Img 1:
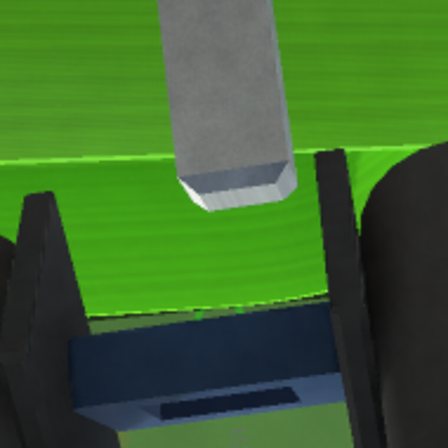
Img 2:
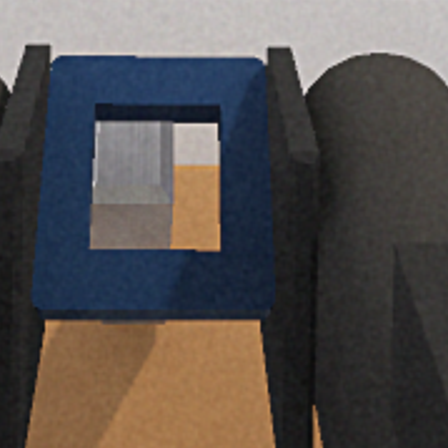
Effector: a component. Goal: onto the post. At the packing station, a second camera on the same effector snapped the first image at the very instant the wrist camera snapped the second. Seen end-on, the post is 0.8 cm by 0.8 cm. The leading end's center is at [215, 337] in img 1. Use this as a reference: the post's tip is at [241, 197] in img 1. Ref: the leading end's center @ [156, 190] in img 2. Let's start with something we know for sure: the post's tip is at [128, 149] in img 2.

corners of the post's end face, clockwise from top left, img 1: [198, 194], [275, 183], [282, 200], [208, 211]
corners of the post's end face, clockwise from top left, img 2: [99, 116], [160, 116], [159, 184], [95, 184]
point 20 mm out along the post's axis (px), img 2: [125, 69]
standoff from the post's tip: 10.7 mm
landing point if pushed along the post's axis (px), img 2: [155, 224]
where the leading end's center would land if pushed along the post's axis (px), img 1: [197, 184]

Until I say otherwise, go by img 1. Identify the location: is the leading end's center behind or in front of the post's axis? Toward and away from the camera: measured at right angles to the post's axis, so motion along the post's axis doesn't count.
in front

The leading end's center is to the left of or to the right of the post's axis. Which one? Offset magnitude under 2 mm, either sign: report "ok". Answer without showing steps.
left

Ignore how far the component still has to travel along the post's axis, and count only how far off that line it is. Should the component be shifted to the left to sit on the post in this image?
No

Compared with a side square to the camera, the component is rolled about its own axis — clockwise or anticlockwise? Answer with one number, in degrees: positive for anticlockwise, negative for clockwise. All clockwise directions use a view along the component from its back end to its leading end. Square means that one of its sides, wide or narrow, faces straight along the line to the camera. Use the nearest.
6
